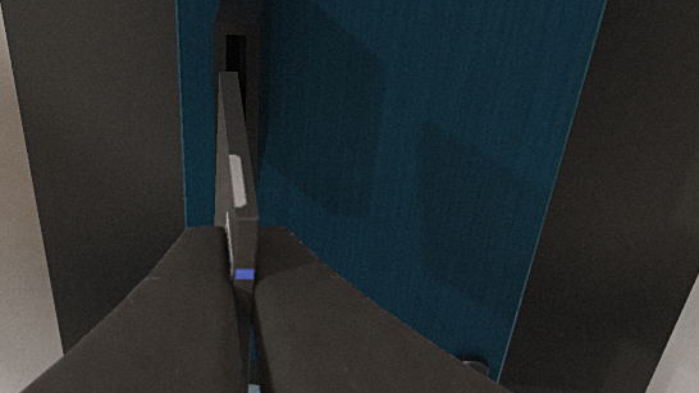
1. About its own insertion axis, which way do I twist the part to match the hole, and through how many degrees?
Counterclockwise, through 1.8 degrees.
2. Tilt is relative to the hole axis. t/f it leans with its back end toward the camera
true
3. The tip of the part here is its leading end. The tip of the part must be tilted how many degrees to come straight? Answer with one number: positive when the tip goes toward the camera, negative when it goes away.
+11.9°
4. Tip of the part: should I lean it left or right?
Right.
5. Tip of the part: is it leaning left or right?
Left.
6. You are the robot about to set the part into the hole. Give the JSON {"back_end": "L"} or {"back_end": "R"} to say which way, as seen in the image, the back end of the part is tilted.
{"back_end": "R"}
